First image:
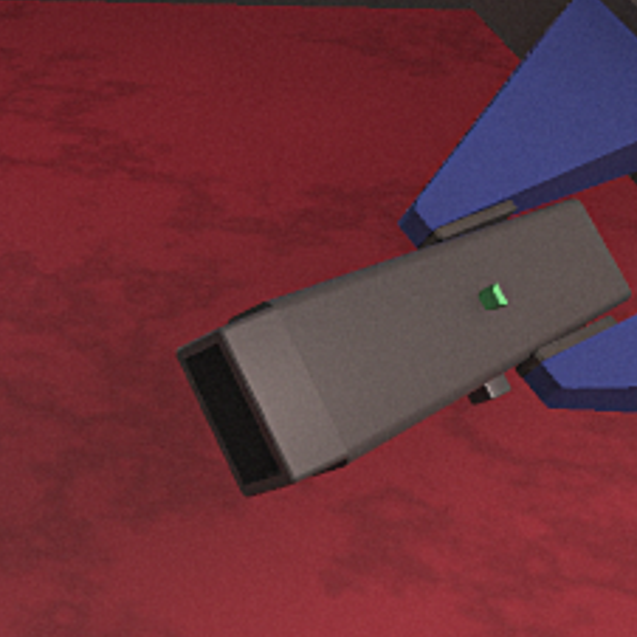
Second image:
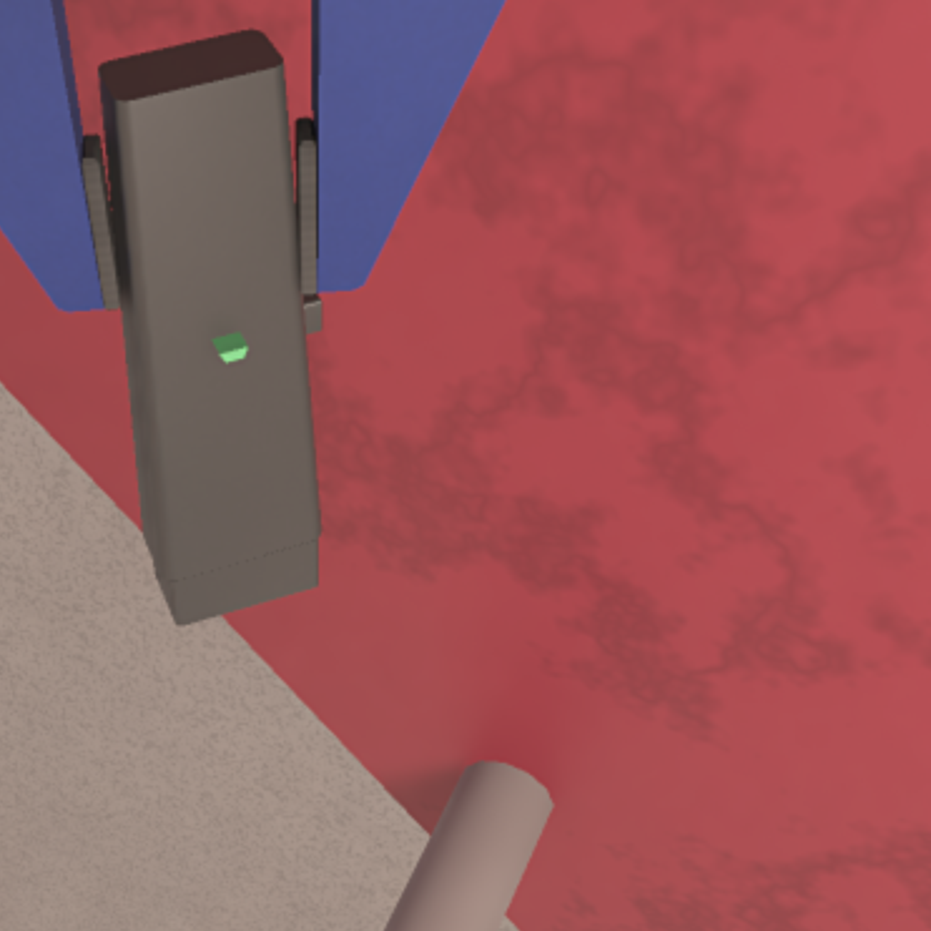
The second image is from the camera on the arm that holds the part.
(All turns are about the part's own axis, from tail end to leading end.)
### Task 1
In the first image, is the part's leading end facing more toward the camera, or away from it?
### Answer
toward
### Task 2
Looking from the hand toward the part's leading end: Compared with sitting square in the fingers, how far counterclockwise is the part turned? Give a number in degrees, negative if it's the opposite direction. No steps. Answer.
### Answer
+16
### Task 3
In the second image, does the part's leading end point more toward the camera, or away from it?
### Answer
away
